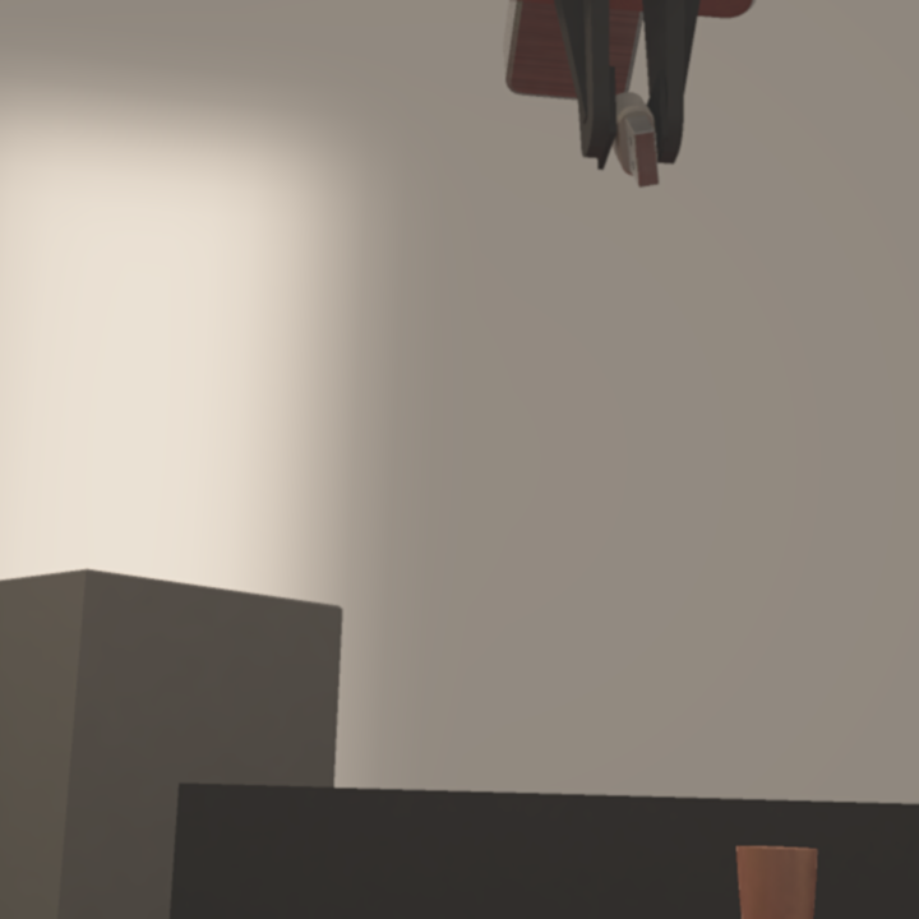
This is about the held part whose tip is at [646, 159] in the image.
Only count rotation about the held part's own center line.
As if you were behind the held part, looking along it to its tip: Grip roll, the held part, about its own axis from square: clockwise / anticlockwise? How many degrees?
Clockwise, 13.7 deg
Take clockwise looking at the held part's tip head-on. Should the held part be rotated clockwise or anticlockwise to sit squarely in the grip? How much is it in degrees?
Clockwise, 13.7 deg
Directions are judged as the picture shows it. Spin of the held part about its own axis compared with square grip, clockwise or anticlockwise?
Anticlockwise
